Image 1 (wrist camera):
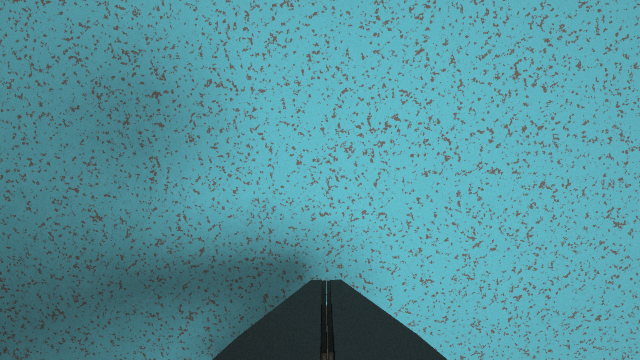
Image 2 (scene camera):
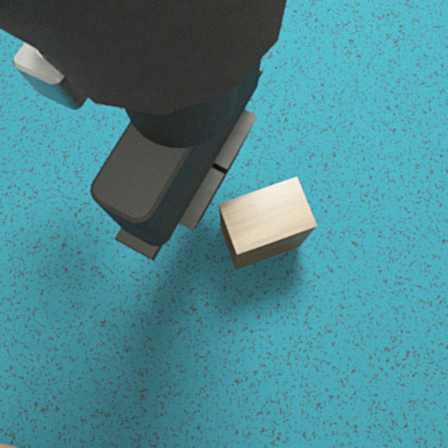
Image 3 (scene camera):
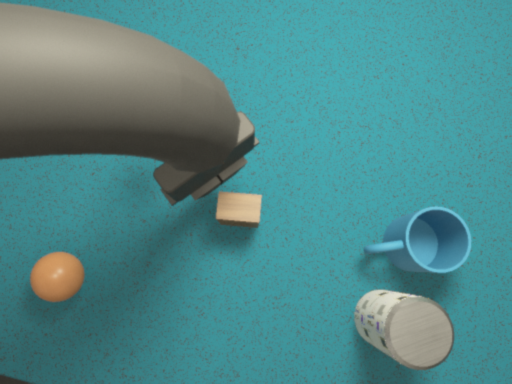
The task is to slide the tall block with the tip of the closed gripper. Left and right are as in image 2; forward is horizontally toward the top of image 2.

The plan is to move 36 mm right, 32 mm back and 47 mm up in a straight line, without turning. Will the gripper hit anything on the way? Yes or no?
Yes
